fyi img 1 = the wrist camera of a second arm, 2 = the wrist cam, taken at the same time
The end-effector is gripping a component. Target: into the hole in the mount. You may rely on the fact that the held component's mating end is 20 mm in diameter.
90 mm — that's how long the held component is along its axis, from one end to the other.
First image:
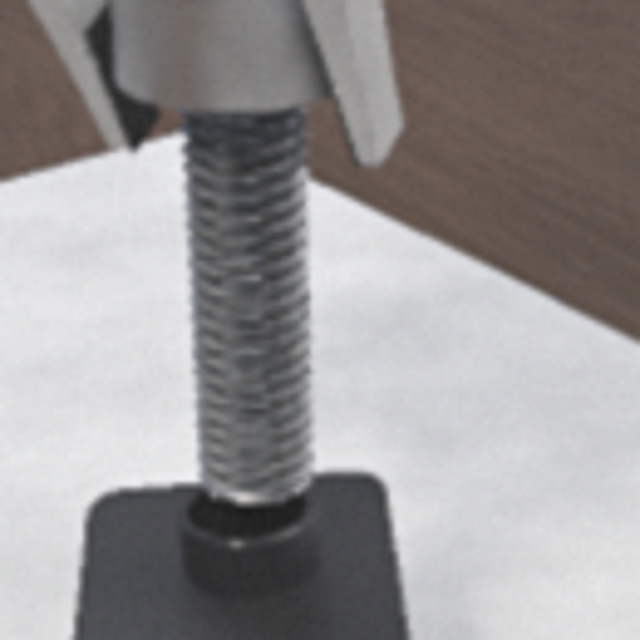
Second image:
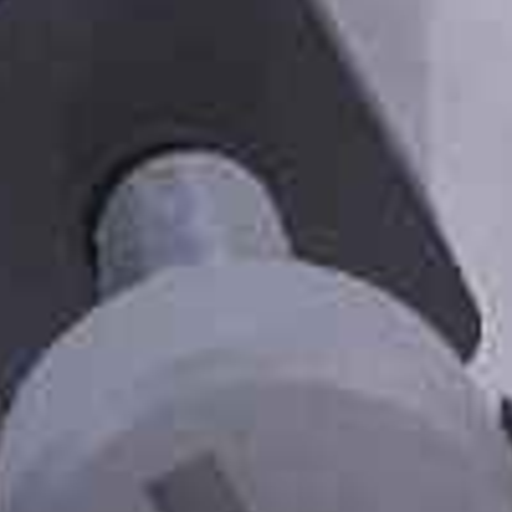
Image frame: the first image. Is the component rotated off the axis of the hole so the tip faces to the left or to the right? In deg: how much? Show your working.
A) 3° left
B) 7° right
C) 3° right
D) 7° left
Tip at (256, 476)
50 mm back along its center line: (246, 197)
If it were straight, that would be at (228, 195)
The difference has a component of 17.6 px to the right
At about 6.39 px/mm, that's 17.6 / 6.39 = 2.8 mm
Its tail end leans asin(2.8 / 50) = 3° that way, so its tip points to the left
So: A
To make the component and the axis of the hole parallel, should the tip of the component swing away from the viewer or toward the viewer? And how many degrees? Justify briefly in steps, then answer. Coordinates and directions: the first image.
If it were straight, the component would be seen about 62° from end-on
It's seen about 60° from end-on
Its tail end leans 62 - 60 = 2° toward the viewer, so its tip points away from the viewer
So: 2° toward
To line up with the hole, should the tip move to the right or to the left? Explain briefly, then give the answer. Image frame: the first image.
Tip at (256, 476), hole at (246, 507)
Gap along the axis ≈ 5.7 mm
Pushed straight in, it lands at (258, 505)
Its miss has a component of 12.4 px to the right
Scale that way ≈ 5.93 px/mm
Offset = 12.4 / 5.93 = 2.1 mm
So: Left
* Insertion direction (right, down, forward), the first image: [0.15, 0.86, 0.48]
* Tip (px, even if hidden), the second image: (189, 236)
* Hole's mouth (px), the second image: (174, 233)
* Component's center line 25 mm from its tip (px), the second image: (204, 310)
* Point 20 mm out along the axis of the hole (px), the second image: (172, 289)
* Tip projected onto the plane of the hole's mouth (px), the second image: (189, 222)
